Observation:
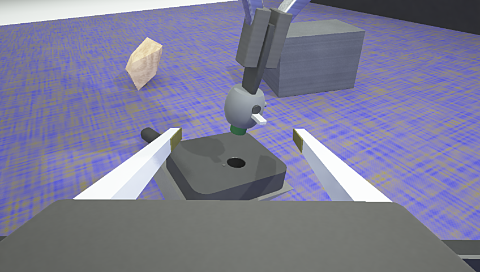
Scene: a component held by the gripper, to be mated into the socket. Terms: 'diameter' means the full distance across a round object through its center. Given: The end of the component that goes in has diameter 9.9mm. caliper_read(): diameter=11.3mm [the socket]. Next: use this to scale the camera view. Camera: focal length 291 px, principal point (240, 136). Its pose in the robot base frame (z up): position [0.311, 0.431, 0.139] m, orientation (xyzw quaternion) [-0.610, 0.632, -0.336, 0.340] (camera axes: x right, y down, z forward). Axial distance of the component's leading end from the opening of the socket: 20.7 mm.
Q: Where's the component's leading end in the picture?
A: (237, 131)

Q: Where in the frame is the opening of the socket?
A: (236, 162)

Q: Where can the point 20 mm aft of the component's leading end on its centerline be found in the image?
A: (245, 101)

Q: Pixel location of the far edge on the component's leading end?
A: (238, 127)

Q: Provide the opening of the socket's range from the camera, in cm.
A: 18.3 cm

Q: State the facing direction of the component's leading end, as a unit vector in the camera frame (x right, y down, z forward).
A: [-0.23, 0.83, 0.51]

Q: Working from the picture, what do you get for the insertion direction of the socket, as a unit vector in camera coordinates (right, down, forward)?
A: [-0.11, 0.87, 0.47]

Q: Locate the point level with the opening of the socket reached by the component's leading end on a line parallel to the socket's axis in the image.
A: (234, 160)

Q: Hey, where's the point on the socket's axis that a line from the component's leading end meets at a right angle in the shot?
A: (239, 133)

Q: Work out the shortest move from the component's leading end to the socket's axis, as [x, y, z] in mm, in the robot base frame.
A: [-2.5, -1.2, 0.0]

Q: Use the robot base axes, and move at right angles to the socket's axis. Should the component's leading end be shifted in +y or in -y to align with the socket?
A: -y

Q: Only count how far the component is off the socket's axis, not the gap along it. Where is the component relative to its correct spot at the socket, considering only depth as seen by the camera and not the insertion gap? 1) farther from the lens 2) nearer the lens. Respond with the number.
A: 1

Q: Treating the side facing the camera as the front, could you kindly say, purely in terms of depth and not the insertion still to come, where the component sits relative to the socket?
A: Behind it

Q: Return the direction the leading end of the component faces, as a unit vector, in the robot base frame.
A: [-0.01, 0.25, -0.97]

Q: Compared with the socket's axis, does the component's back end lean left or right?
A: right

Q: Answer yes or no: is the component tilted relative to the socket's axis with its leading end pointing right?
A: no

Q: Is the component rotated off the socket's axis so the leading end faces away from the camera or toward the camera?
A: away
